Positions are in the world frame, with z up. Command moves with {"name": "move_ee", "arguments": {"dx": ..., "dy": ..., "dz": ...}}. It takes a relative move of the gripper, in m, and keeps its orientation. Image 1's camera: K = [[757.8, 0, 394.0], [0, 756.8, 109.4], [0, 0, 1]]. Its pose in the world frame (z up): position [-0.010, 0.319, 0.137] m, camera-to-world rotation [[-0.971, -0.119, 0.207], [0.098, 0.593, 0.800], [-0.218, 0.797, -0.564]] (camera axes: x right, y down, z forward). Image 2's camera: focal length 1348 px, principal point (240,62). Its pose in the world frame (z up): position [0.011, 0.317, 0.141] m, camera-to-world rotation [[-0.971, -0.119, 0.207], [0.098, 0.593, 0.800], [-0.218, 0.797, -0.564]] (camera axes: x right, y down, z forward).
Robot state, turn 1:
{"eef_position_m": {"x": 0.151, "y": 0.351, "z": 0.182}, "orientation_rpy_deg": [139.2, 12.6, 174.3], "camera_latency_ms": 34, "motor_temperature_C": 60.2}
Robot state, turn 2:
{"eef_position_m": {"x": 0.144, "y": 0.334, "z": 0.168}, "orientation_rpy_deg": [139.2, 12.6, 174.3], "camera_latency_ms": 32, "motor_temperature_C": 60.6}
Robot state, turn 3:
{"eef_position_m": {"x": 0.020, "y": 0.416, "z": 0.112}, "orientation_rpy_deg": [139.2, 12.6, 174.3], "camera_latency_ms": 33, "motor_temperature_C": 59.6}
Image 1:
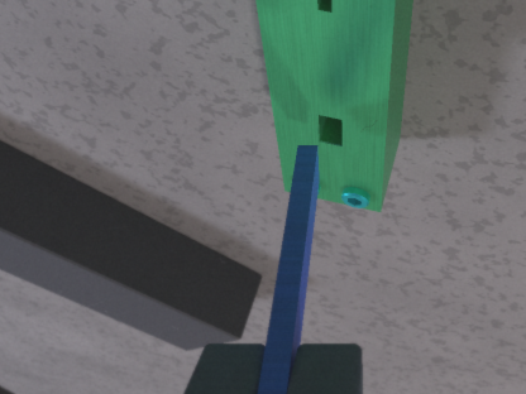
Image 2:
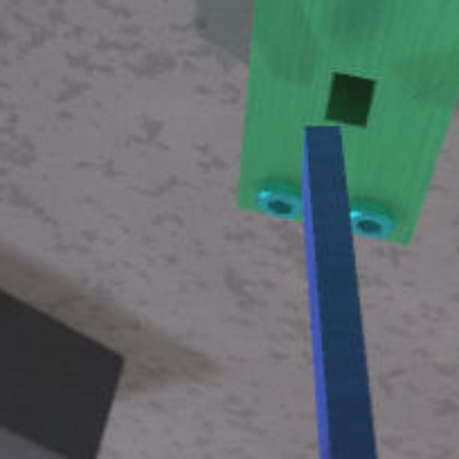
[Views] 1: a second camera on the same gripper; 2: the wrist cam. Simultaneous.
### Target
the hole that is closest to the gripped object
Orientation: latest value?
[139.2, 12.6, 174.3]
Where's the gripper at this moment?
{"x": 0.020, "y": 0.416, "z": 0.112}
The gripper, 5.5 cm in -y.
{"name": "move_ee", "arguments": {"dx": 0.000, "dy": -0.055, "dz": 0.000}}
